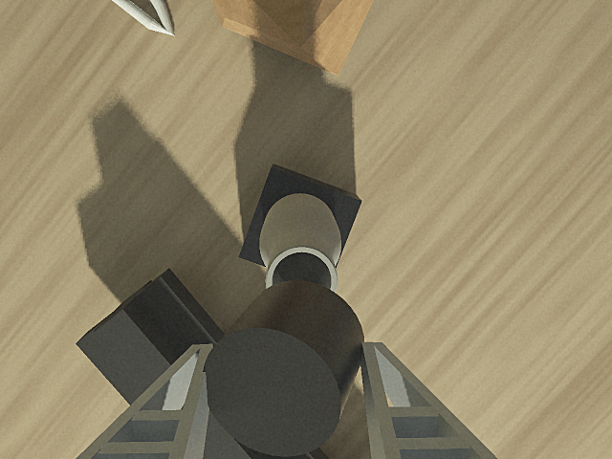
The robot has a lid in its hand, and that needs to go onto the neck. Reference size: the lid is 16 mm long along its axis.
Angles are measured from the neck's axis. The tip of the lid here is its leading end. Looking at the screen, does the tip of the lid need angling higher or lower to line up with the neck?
Lower
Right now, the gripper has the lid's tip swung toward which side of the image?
Right
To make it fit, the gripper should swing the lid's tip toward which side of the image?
Left
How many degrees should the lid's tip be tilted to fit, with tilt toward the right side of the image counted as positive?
-17.0°
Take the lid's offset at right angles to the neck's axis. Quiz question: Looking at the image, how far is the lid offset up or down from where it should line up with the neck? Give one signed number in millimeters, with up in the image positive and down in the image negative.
-2.2 mm
